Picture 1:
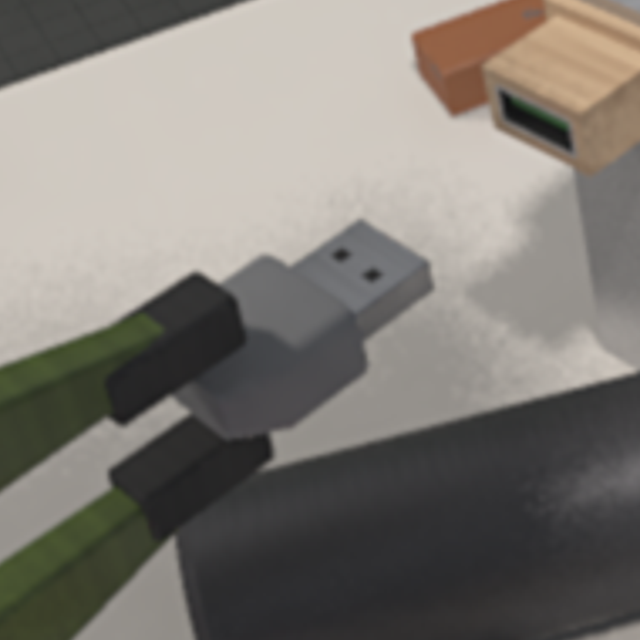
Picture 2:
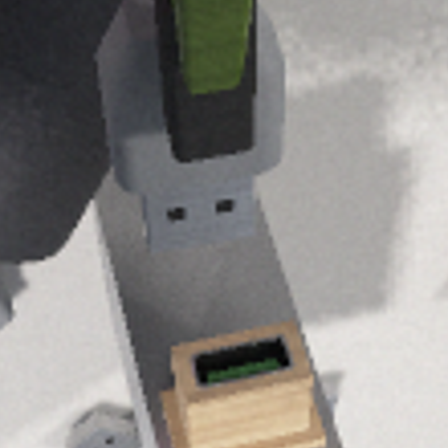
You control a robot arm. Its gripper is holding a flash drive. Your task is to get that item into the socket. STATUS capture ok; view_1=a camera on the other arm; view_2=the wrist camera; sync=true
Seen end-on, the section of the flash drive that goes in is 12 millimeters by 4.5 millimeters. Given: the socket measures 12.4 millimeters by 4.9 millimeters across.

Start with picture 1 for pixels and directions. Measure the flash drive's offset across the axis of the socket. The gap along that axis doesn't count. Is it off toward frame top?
No
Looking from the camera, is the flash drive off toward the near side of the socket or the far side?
Near side
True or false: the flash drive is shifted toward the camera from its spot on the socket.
True
